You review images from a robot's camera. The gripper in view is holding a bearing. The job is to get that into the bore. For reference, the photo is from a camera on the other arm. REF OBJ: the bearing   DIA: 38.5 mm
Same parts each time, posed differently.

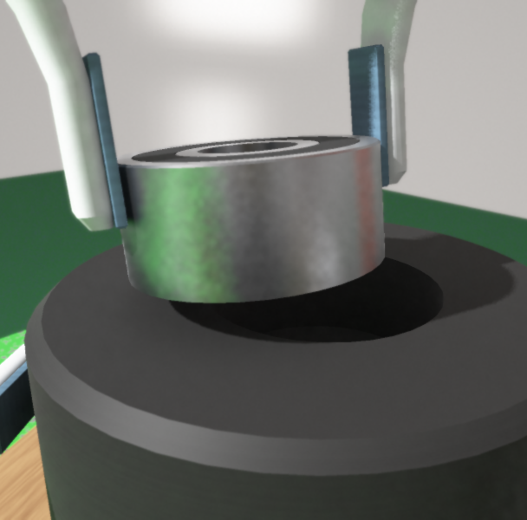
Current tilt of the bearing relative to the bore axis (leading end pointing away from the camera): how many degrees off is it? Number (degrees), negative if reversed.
-4.2

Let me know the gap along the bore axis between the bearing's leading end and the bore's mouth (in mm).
6

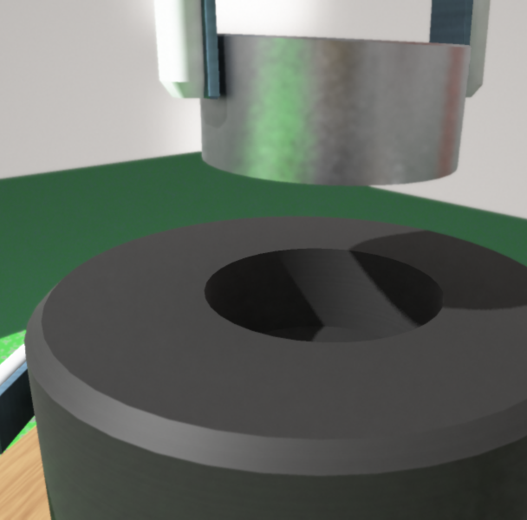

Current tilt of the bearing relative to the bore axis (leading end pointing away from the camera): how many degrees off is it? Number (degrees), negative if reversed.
0.0

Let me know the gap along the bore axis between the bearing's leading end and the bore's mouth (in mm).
21

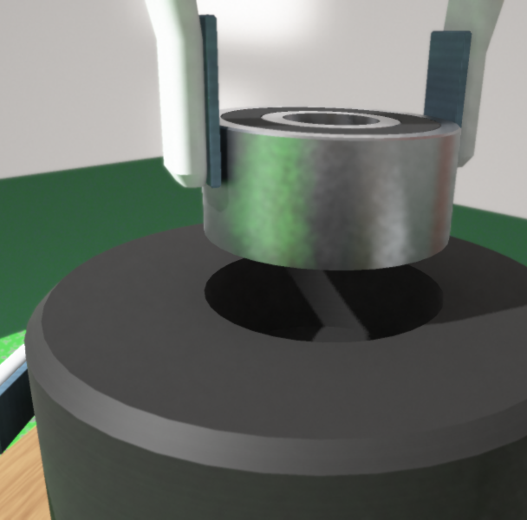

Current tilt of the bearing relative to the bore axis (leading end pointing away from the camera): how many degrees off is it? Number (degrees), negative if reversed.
0.0

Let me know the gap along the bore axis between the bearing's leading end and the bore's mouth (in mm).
10
